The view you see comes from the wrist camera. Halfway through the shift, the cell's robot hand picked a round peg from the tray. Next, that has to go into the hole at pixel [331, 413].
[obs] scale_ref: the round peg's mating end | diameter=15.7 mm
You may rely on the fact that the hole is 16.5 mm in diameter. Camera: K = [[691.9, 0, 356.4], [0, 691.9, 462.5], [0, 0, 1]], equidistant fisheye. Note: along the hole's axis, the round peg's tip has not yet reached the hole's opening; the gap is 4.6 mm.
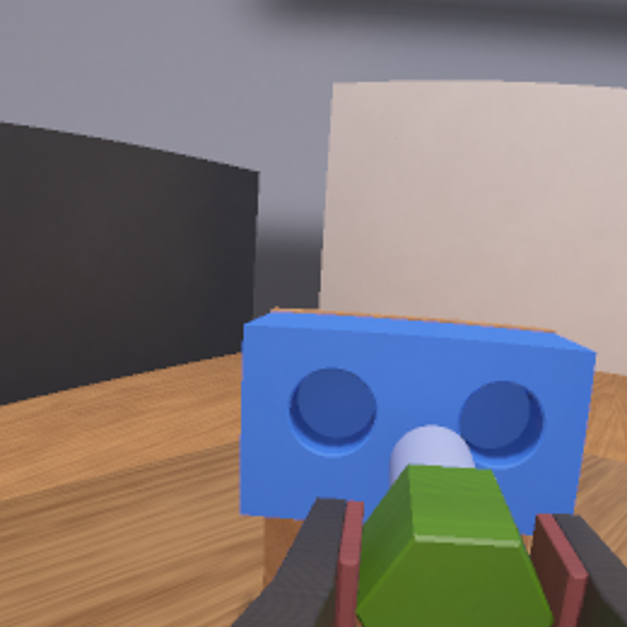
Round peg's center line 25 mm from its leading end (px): [440, 520]
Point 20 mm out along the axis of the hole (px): [322, 439]
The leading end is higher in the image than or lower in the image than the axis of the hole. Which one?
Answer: Lower
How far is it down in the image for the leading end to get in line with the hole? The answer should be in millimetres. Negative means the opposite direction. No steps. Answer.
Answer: -8.9
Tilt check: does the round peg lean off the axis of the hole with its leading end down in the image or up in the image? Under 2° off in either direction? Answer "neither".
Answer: Up
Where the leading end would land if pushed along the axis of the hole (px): [429, 459]
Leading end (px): [430, 465]
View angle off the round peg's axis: 20°
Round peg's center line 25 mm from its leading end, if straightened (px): [441, 512]
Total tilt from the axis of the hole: 3°
